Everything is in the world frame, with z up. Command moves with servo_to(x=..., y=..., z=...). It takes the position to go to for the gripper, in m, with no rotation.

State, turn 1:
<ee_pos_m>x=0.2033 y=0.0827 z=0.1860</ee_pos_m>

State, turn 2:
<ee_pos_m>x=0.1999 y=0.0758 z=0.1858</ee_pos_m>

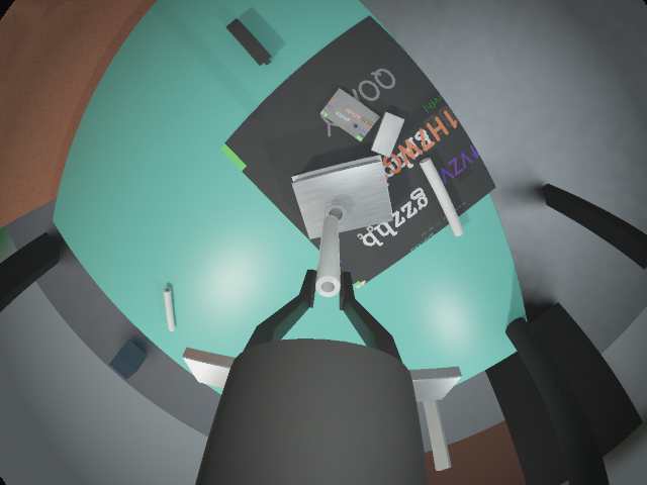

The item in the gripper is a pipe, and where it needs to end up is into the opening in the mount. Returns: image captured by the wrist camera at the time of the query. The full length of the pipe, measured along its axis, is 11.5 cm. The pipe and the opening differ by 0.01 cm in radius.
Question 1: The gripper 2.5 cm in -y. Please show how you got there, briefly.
Now at x=0.1999 y=0.0758 z=0.1858
Move by x=0.0000 y=-0.0250 z=0.0000
x: 0.1999 + 0.0000 = 0.1999
y: 0.0758 - 0.0250 = 0.0508
z: 0.1858 + 0.0000 = 0.1858
Final answer: servo_to(x=0.1999, y=0.0508, z=0.1858)
